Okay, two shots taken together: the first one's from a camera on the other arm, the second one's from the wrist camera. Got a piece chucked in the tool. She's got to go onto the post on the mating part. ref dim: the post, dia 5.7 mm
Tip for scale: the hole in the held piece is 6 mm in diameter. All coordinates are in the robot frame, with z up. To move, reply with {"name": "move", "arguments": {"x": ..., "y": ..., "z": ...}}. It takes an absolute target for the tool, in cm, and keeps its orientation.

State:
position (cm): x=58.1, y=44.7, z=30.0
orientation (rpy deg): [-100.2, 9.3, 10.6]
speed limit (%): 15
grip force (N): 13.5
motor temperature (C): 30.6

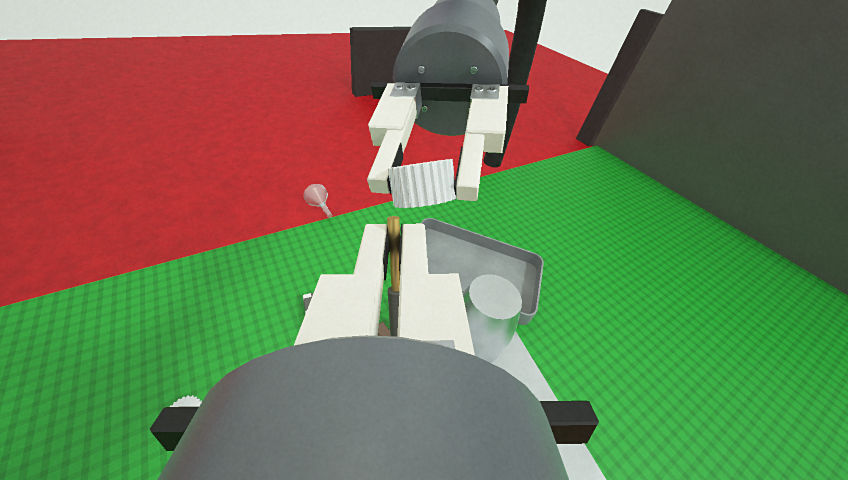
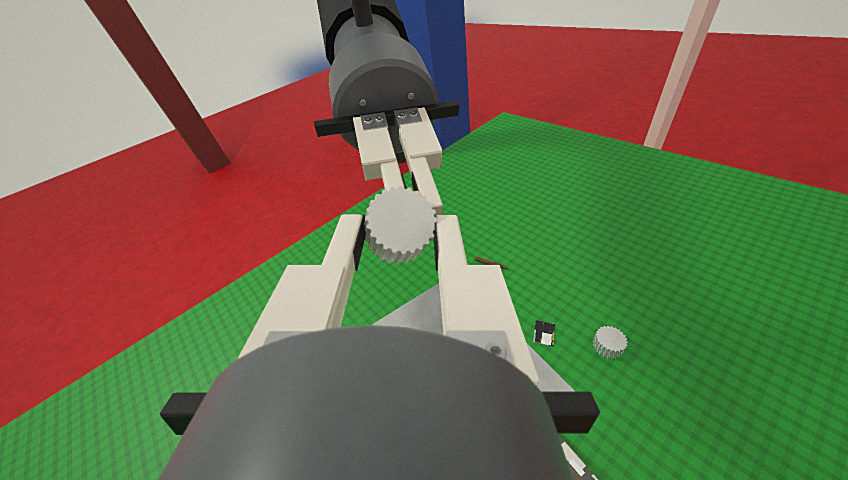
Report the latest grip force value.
13.5 N
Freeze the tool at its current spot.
{"name": "move", "arguments": {"x": 58.1, "y": 44.7, "z": 30.0}}
